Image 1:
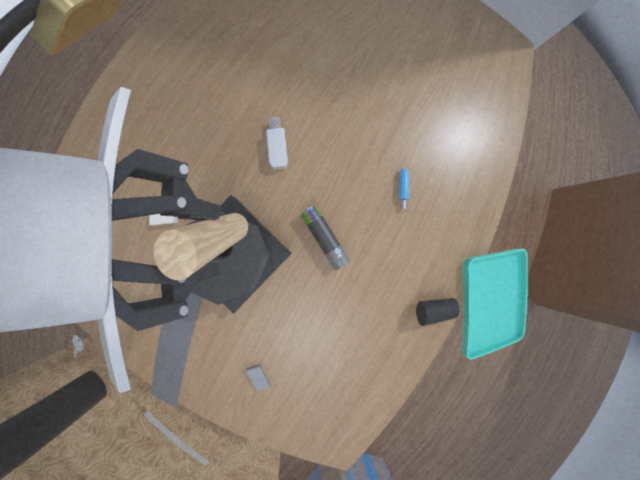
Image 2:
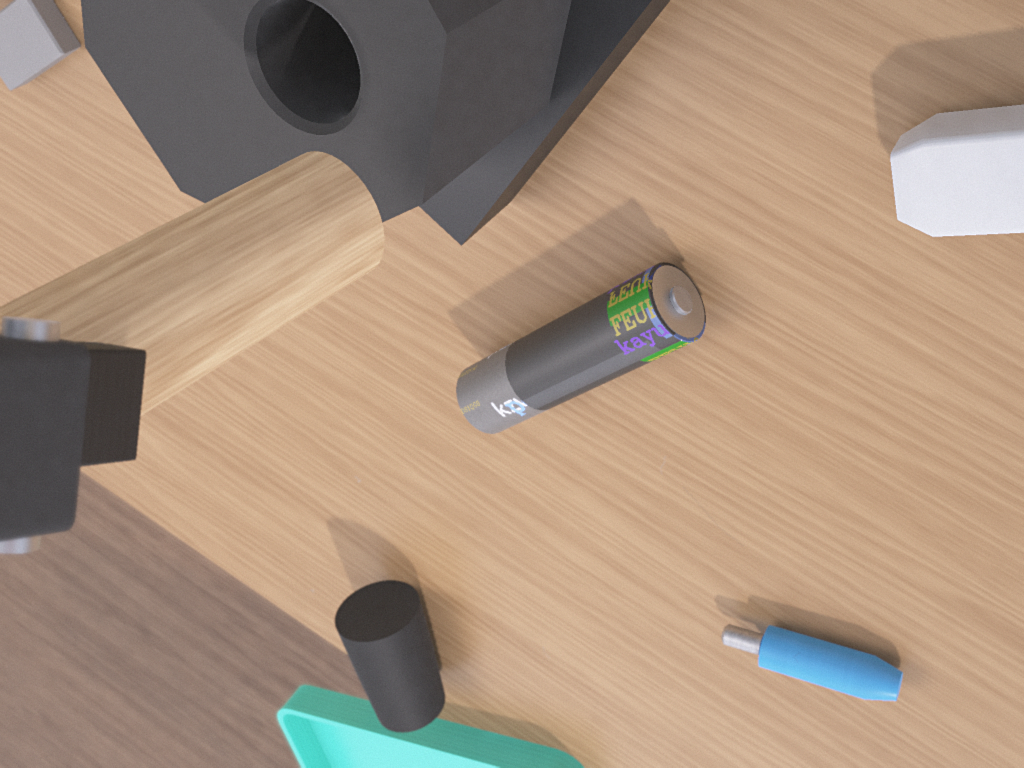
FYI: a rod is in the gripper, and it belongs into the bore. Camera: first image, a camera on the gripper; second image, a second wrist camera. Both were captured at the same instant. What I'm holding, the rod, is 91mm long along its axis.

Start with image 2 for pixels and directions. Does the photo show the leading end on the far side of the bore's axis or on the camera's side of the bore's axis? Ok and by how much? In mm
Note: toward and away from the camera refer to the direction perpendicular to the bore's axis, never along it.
Camera's side, 5 mm
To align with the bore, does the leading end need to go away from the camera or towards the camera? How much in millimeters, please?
Away, 5 mm
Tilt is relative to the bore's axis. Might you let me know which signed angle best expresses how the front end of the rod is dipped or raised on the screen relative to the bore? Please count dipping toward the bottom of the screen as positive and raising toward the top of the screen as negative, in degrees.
+4°
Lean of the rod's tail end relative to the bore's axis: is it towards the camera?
No
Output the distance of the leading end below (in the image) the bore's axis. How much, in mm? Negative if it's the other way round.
+21
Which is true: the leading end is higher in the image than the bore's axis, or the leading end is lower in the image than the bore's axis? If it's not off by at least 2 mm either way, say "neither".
Lower
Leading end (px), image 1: [234, 226]
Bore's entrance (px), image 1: [220, 245]
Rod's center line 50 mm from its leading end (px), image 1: [210, 238]
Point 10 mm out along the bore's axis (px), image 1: [216, 245]
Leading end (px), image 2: [335, 214]
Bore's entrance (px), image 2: [302, 65]
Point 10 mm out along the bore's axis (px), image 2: [261, 87]
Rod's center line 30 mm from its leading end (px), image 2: [170, 307]
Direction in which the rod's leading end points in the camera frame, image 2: [0.61, -0.50, 0.62]
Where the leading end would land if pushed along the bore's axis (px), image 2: [397, 169]
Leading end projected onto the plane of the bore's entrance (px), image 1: [240, 227]
